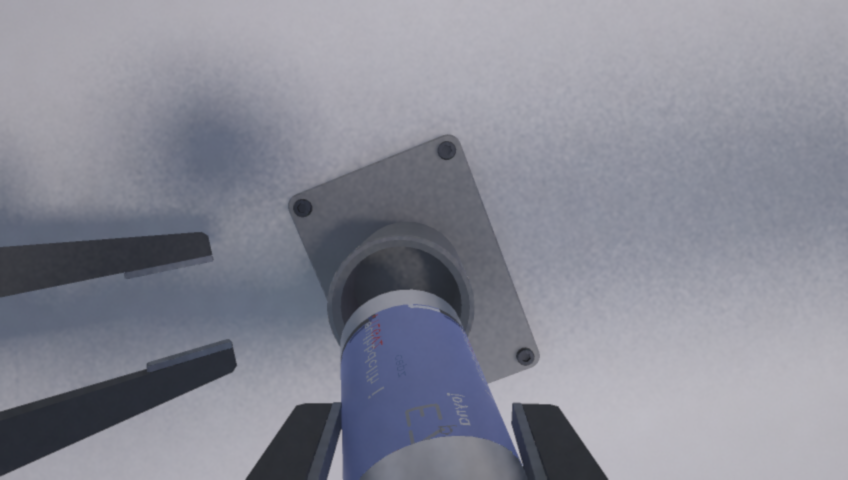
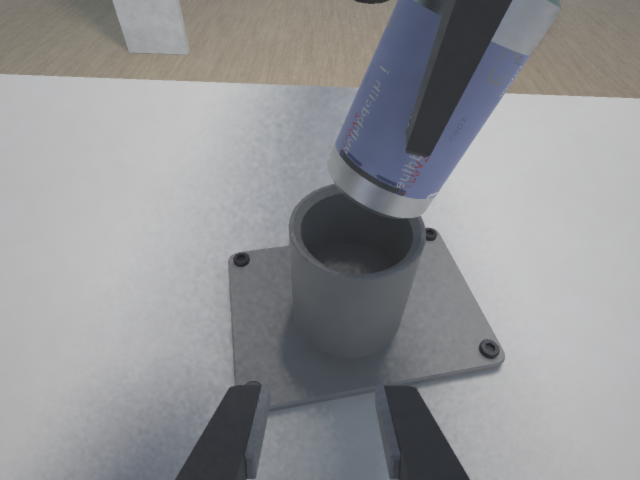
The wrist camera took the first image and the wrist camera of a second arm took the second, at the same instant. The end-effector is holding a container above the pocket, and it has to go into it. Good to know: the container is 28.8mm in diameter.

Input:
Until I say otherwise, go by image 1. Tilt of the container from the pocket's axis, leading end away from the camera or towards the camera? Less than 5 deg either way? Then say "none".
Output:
towards

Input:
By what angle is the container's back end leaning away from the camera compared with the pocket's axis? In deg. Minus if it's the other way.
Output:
16

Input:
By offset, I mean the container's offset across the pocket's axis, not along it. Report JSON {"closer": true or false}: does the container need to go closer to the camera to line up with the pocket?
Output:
{"closer": true}

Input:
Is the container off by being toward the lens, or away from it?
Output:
Away from the lens, 3 mm.

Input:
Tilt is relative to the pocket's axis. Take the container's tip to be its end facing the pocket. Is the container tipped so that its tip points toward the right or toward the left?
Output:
Its tip points toward the left.

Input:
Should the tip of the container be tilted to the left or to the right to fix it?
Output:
The tip should be tilted to the right.

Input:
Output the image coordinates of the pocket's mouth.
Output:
[400, 308]

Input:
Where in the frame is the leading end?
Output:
[401, 337]

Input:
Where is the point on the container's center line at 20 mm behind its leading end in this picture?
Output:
[414, 398]

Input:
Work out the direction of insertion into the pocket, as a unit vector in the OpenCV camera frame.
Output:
[0.01, -0.12, 0.99]

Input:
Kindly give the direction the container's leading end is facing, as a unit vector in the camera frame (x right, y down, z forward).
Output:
[-0.18, -0.42, 0.89]

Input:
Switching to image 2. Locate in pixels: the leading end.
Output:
[374, 188]

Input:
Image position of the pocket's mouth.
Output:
[357, 224]

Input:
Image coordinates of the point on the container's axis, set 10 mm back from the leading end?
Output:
[392, 156]

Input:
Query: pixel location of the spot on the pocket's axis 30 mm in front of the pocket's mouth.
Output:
[368, 134]

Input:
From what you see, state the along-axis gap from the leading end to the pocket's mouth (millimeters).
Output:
13

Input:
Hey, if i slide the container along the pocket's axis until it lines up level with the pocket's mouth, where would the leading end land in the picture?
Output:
[369, 224]

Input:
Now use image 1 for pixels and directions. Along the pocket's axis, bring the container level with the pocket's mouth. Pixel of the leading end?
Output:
[404, 320]
